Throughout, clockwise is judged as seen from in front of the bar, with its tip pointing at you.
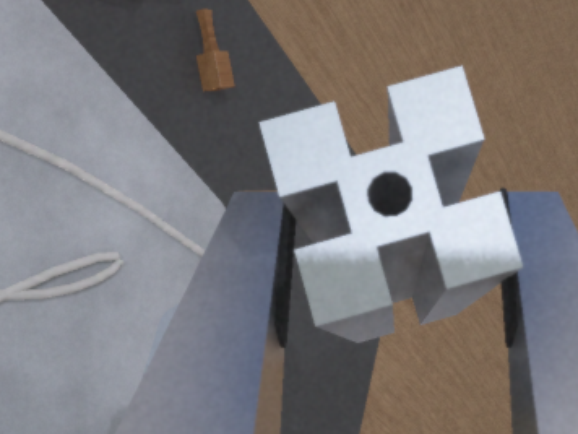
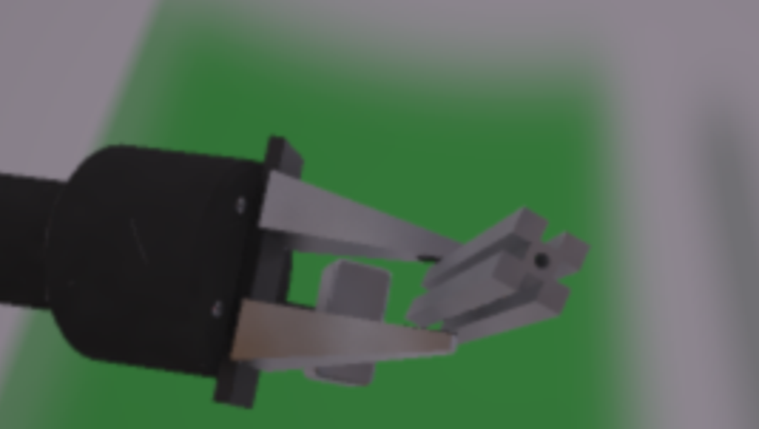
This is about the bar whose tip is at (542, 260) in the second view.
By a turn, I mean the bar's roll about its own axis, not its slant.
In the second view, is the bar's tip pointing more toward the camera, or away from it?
Toward
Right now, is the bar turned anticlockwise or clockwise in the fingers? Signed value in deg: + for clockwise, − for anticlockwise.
16.0
